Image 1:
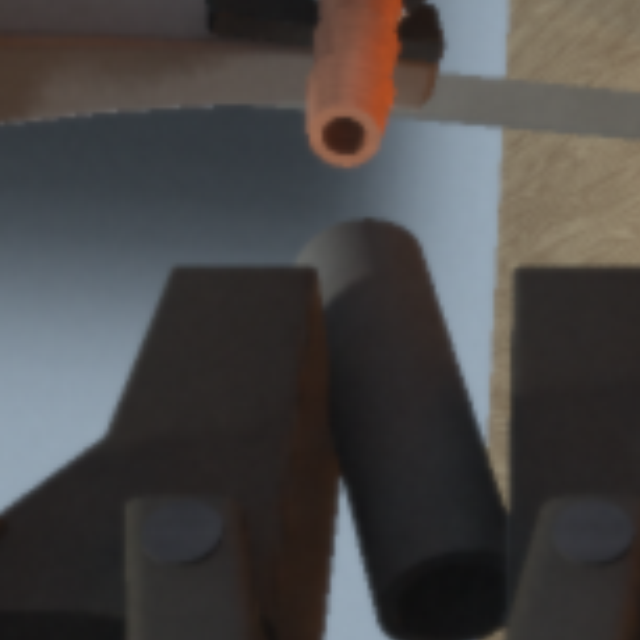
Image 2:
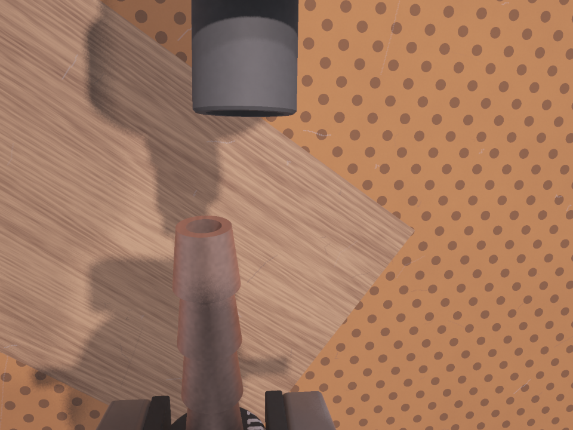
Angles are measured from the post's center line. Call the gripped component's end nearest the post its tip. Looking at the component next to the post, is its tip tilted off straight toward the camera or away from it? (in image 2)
Its tip is tilted off toward the camera.

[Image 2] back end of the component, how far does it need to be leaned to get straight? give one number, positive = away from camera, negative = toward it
-14.6°

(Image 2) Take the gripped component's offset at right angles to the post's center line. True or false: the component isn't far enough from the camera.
False

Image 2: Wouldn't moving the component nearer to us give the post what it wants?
Yes

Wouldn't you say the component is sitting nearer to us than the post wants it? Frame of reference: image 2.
No

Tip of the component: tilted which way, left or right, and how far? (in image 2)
1.7° to the left

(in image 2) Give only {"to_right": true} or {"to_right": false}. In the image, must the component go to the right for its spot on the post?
{"to_right": false}

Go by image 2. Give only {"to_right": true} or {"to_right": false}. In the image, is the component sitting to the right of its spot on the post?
{"to_right": true}
